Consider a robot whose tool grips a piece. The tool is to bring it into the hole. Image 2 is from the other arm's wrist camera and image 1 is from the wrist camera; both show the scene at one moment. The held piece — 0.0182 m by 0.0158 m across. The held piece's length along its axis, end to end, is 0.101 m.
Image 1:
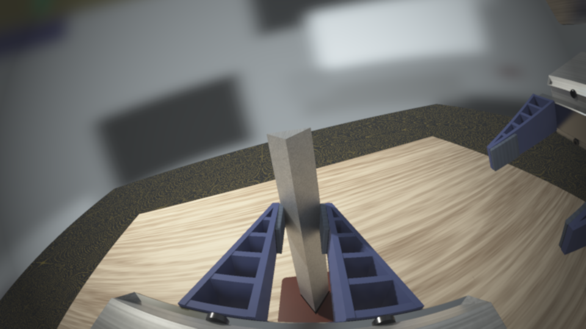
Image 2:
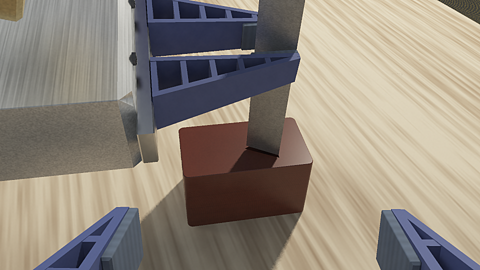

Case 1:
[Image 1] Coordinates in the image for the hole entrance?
[315, 299]
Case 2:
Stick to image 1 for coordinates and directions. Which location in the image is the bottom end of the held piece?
[314, 298]
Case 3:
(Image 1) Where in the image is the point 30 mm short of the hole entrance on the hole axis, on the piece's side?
[306, 270]
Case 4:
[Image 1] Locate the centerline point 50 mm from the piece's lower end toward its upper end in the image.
[305, 239]
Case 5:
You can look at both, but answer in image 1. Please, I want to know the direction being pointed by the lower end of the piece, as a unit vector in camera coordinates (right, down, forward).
[0.15, 0.93, 0.33]
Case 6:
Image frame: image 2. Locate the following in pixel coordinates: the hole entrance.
[265, 146]
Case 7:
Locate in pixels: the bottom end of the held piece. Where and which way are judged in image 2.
[265, 143]
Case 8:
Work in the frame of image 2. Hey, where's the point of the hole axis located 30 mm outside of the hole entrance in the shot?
[268, 102]
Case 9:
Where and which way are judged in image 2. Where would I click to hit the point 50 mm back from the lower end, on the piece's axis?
[275, 68]
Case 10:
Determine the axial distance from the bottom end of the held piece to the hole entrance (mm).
2 mm
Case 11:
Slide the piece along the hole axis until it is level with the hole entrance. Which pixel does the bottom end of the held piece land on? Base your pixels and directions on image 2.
[264, 146]
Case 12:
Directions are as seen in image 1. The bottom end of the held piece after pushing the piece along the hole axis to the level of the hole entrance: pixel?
[315, 299]
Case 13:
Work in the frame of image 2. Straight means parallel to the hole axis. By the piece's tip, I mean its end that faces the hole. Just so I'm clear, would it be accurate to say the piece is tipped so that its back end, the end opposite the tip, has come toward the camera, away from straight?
Yes
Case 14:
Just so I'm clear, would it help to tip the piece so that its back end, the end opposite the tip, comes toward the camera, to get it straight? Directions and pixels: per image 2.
No
